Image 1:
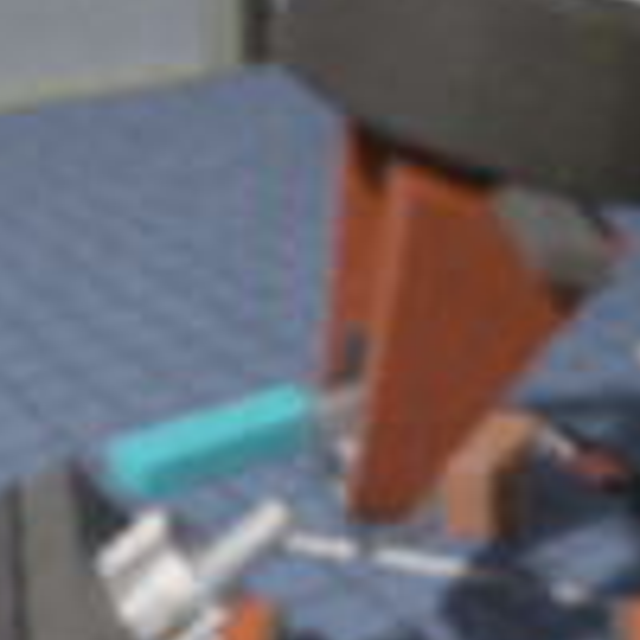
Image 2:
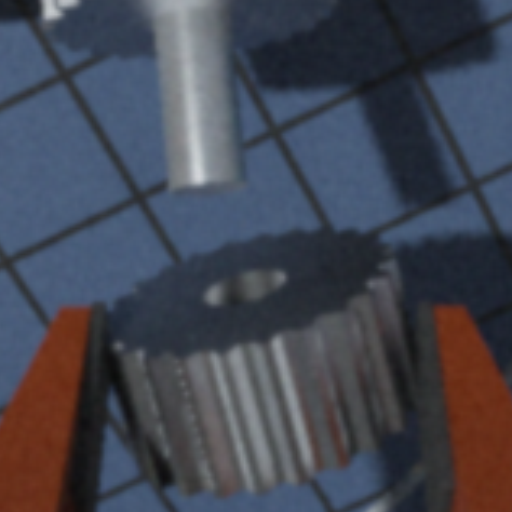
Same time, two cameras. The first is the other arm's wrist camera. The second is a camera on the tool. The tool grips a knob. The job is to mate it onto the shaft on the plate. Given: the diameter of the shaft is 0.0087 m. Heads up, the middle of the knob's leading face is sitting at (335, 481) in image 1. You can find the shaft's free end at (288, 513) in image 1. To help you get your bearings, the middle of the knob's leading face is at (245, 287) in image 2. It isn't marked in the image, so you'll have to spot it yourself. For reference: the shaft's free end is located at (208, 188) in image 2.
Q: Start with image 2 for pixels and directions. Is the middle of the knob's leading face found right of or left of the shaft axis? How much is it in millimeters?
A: Right, 3 mm
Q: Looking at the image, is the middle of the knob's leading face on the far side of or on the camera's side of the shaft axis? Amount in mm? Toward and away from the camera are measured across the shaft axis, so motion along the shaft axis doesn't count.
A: Far side, 3 mm
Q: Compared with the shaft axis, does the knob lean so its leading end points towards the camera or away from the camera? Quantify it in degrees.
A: Towards, 26°
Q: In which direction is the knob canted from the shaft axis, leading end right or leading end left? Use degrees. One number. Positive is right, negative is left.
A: -9
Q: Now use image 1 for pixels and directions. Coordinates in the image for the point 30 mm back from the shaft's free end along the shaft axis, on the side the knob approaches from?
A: (404, 416)
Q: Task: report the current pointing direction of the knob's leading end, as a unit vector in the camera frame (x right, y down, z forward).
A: [-0.88, 0.33, -0.34]
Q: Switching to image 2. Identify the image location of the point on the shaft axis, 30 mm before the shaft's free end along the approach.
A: (236, 475)
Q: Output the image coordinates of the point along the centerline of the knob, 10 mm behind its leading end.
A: (267, 370)
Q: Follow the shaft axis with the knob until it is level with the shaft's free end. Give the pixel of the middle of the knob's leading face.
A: (235, 190)
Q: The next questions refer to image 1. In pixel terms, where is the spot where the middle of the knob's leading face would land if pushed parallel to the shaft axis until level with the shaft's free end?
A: (294, 515)
